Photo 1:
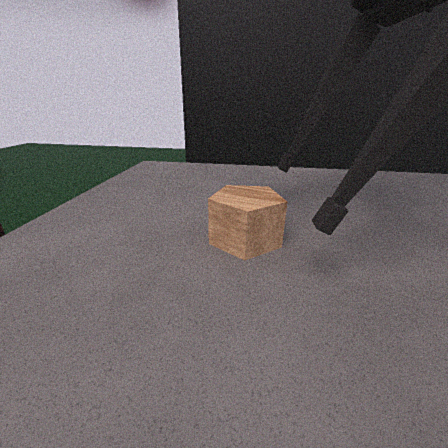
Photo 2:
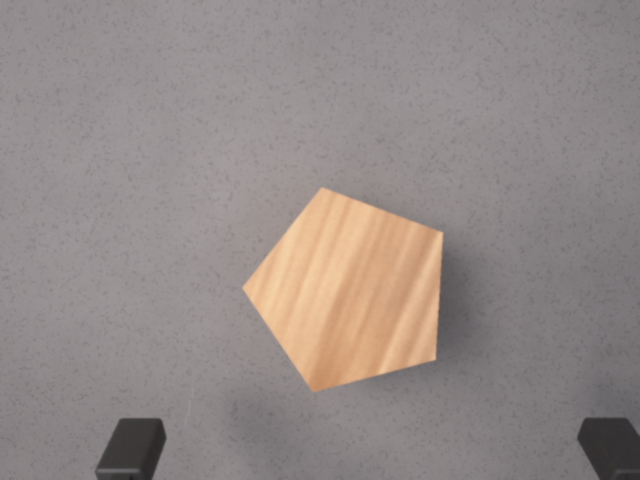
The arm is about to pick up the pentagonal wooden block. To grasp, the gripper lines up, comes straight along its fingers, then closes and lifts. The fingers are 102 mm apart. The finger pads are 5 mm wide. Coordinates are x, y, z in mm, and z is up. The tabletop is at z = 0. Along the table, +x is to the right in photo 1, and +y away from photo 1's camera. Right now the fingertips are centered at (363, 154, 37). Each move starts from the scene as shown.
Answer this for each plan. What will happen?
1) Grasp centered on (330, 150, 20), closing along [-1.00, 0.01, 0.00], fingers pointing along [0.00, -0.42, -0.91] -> It's held firmly, and lifts cleanly.
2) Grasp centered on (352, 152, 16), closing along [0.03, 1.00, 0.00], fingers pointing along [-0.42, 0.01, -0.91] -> A finger catches its edge, and pushes it aside.
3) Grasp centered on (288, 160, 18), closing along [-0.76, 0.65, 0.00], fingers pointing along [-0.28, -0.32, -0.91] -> A finger hits the pentagonal wooden block on the way in.
